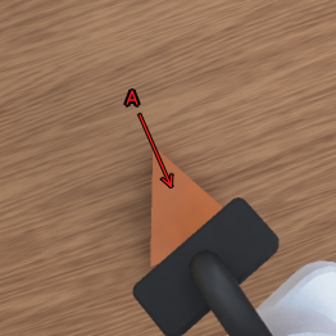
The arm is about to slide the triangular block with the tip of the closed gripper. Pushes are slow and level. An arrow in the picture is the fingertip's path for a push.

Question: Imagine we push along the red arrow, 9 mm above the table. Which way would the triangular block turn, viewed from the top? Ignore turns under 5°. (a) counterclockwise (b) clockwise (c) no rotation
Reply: c
